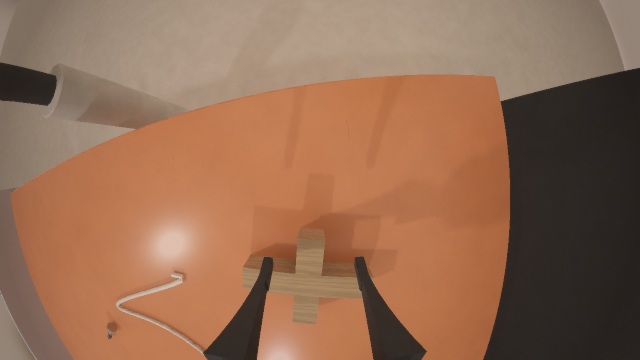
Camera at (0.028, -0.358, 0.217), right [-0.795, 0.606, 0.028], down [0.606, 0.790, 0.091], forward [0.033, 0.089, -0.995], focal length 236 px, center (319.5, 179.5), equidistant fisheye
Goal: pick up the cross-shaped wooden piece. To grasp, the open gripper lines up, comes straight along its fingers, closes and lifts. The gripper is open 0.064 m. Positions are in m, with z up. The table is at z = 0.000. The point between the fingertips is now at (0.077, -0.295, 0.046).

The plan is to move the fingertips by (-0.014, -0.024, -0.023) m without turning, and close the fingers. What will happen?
The fingers miss it, and close on air.
